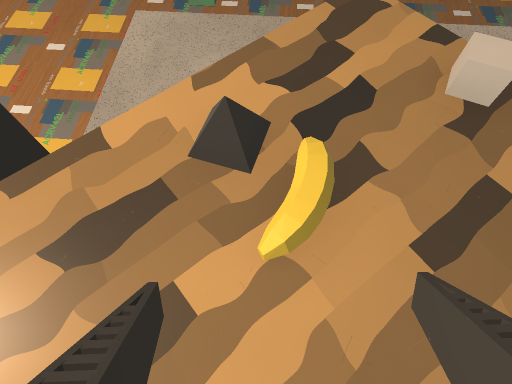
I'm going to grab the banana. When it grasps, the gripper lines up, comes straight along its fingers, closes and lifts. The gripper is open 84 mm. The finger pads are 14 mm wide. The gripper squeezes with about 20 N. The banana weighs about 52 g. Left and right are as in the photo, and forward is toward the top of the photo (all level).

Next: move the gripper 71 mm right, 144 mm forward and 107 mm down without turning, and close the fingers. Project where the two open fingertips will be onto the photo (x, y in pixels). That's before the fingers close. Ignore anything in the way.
(305, 142) and (407, 138)

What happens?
A finger hits the banana on the way in.

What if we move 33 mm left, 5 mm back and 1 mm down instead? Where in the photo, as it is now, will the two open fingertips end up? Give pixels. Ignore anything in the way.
(59, 316) and (317, 306)

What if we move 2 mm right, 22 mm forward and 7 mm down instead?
(178, 243) and (396, 235)

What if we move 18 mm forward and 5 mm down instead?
(171, 251) and (397, 242)

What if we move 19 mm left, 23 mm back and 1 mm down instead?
(89, 380) and (367, 369)

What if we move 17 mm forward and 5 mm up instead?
(163, 243) and (408, 234)

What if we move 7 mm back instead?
(158, 320) and (418, 310)

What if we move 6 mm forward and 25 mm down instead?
(179, 294) and (385, 286)
